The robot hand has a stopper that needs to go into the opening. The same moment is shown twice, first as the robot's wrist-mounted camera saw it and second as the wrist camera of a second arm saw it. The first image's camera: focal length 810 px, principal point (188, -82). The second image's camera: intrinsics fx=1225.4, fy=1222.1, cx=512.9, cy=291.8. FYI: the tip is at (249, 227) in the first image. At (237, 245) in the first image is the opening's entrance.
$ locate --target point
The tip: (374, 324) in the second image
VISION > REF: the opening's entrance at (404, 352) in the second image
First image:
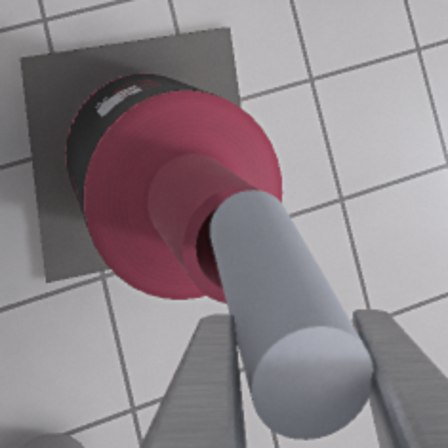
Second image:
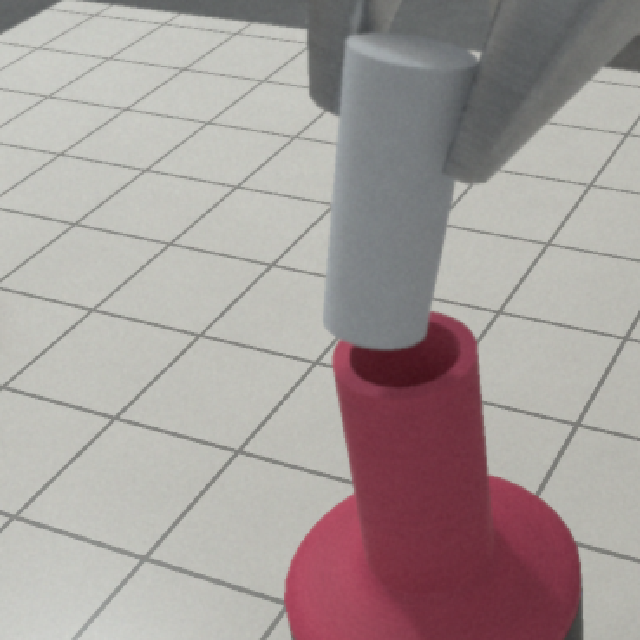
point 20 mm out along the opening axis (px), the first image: (266, 273)
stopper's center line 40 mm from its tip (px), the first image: (304, 362)
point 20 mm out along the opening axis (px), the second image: (392, 251)
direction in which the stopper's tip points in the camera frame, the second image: [-0.17, 0.90, 0.40]
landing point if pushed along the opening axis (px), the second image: (381, 371)
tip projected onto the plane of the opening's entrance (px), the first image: (237, 216)

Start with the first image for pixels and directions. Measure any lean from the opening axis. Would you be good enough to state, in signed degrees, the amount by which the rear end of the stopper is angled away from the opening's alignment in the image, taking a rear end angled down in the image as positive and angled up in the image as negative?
+16.1°

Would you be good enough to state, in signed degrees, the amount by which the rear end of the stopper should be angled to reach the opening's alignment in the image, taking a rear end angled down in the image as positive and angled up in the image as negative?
-16.1°

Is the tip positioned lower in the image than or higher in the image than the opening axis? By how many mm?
higher, 6 mm

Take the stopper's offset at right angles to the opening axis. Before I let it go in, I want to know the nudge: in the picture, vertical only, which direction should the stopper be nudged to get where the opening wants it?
Down

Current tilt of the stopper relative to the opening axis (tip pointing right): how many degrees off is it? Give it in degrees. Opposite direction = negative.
3.6

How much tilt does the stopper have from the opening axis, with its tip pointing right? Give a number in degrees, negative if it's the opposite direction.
3.6
